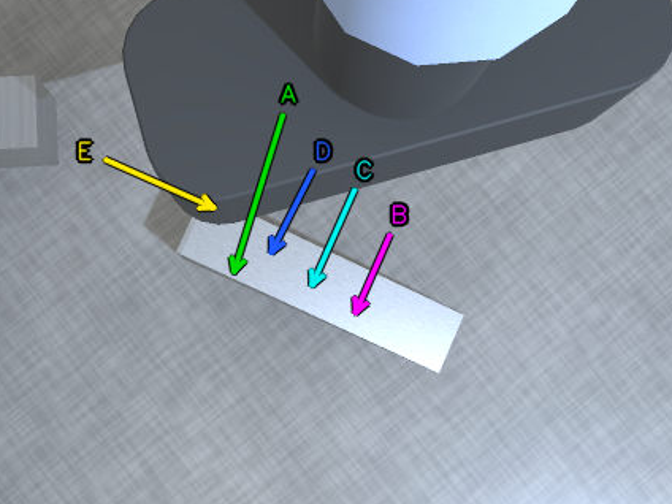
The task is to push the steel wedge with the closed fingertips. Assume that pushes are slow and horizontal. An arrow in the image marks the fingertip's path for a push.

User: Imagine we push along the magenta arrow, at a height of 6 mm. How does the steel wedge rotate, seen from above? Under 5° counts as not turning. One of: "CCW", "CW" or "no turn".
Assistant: CW
